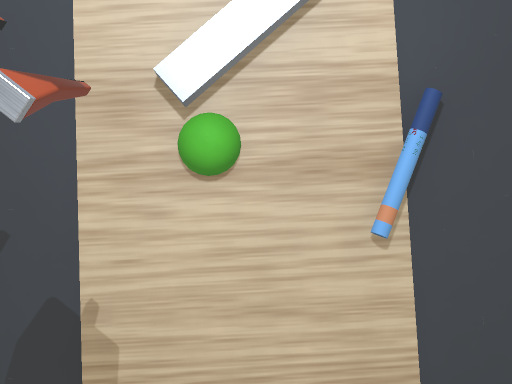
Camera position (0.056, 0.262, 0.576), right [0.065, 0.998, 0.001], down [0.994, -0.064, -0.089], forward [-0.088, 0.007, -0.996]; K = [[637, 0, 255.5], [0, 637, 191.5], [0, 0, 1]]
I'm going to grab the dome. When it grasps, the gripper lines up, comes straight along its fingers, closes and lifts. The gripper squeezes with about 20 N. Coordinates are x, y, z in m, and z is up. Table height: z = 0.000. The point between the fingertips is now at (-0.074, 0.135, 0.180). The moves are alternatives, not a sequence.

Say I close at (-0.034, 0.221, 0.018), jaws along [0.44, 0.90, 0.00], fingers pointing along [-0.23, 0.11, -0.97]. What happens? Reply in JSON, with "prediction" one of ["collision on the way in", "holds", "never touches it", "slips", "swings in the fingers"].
{"prediction": "slips"}

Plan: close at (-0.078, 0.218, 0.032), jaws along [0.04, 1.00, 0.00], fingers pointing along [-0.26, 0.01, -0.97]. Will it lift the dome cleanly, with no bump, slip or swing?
No.

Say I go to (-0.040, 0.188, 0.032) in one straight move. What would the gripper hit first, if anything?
Nothing
